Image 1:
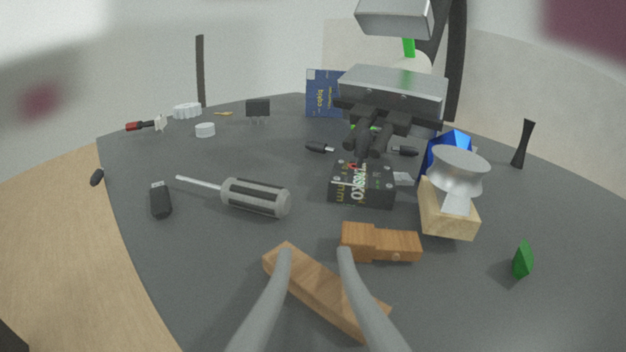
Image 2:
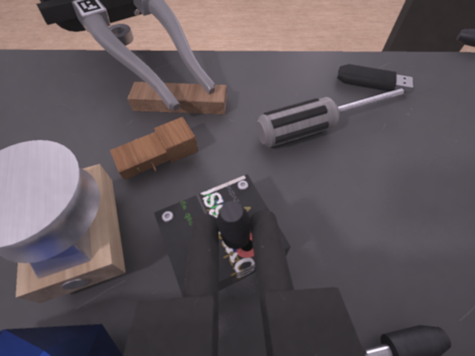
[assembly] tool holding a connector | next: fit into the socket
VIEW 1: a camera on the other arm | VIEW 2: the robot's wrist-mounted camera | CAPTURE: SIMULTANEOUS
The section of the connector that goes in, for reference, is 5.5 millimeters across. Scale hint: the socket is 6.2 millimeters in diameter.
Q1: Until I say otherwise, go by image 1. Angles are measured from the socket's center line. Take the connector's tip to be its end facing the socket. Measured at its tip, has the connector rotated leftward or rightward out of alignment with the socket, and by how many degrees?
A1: Leftward, 2.7°
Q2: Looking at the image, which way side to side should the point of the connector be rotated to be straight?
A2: Right
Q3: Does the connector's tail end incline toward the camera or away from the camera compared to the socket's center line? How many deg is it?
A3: 0.7° toward
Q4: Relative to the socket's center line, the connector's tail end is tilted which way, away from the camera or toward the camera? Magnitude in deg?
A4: 0.7° toward
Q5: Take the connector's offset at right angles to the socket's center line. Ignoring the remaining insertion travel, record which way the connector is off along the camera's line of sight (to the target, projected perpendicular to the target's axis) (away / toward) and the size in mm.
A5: Toward, 2.3 mm
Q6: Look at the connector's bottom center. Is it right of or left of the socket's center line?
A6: Right
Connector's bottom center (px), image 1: (358, 167)
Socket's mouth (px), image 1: (354, 166)
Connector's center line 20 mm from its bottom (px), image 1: (362, 145)
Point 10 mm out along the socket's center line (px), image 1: (356, 155)
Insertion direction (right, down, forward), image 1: [-0.05, 0.88, 0.46]
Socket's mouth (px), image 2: (246, 244)
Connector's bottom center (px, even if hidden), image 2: (237, 243)
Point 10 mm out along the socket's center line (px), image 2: (247, 237)
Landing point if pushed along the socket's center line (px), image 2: (237, 243)
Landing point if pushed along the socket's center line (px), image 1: (358, 167)
